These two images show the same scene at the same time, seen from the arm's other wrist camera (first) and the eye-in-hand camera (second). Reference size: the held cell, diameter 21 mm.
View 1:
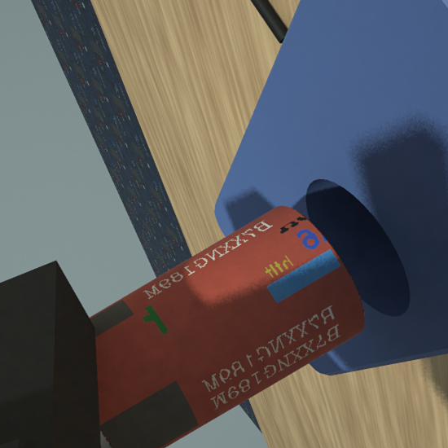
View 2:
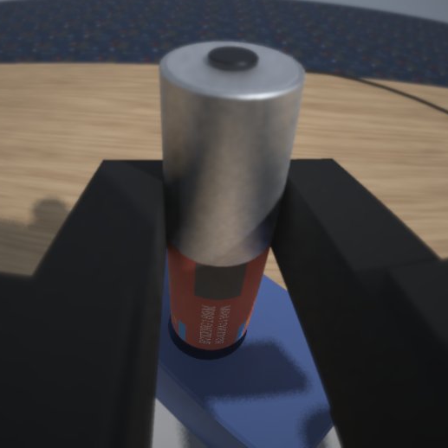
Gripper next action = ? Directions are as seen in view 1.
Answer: It's lined up and straight, so push it straight in.
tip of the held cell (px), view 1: (317, 269)
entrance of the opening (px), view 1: (354, 248)
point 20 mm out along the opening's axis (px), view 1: (231, 320)
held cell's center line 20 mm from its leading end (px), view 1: (194, 341)
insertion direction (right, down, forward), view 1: [0.86, -0.51, -0.01]
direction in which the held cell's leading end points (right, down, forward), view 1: [0.86, -0.51, -0.01]
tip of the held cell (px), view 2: (210, 315)
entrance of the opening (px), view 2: (207, 324)
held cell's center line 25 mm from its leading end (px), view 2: (216, 261)
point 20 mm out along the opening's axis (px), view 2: (212, 287)
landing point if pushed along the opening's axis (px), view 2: (209, 325)
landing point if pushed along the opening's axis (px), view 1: (354, 247)
